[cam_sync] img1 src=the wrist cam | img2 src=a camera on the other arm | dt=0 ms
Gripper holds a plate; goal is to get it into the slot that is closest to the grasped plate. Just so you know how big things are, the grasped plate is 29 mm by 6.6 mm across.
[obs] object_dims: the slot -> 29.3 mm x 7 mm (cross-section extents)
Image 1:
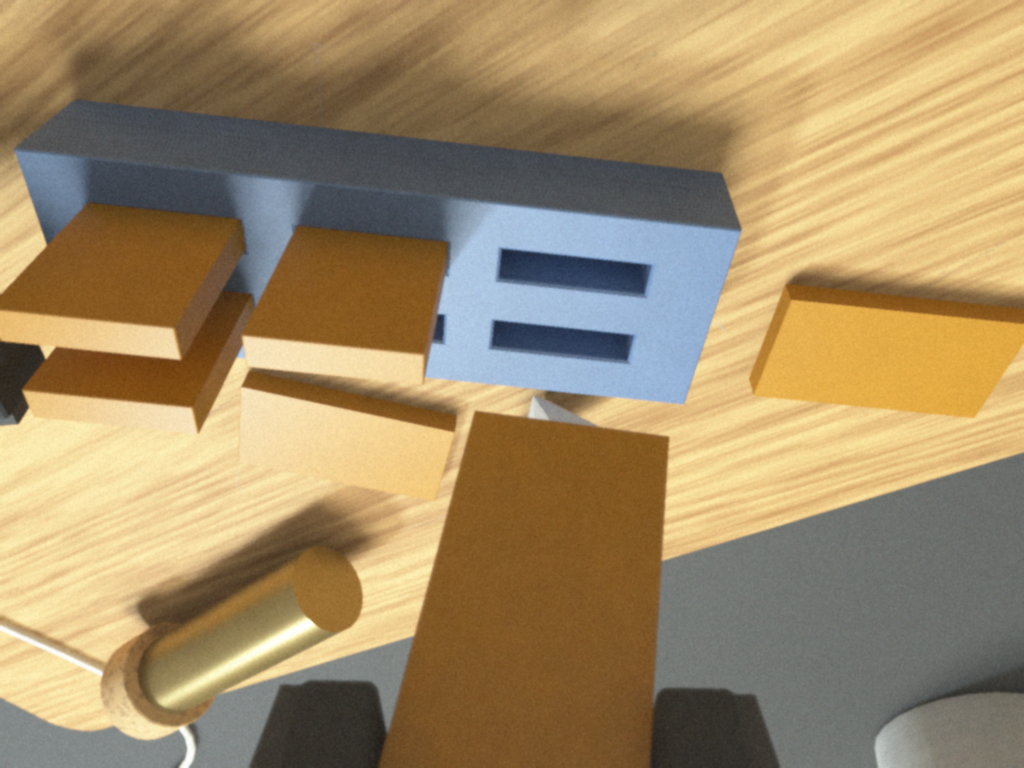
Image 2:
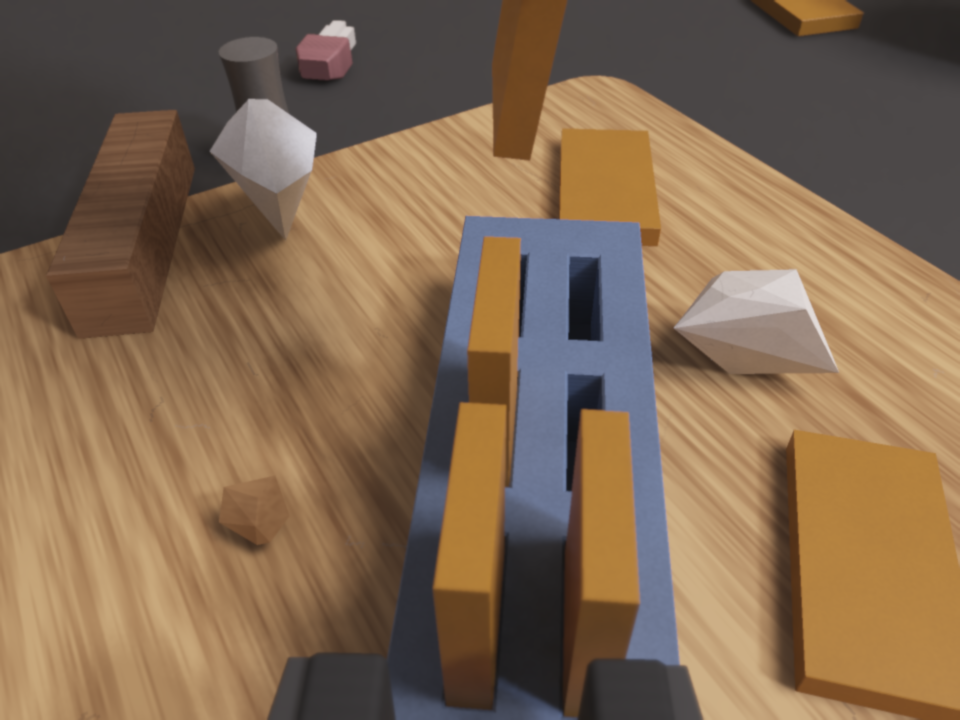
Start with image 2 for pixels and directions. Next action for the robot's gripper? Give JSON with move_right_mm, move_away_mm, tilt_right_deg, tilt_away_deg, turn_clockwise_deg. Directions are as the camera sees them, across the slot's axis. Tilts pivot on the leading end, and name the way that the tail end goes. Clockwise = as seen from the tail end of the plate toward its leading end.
{"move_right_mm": 0.3, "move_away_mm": 1.4, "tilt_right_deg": -9, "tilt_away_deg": 7, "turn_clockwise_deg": 5}
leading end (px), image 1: (569, 435)
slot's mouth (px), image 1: (574, 273)
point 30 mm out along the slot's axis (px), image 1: (577, 371)
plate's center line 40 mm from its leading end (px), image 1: (525, 703)
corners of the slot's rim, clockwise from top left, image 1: (501, 249), (652, 266), (645, 295), (498, 279)
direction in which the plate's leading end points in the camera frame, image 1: [0.18, -0.75, 0.64]
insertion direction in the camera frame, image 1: [0.05, -0.65, 0.76]
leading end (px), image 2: (509, 110)
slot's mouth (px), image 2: (509, 291)
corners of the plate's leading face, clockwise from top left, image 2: (491, 64), (524, 68), (530, 161), (493, 157)
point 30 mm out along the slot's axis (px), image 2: (510, 177)
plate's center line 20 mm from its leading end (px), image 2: (529, 9)
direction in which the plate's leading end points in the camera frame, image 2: [-0.14, 0.61, 0.78]
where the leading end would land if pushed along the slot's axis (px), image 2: (507, 295)
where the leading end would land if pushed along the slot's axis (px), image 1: (567, 271)
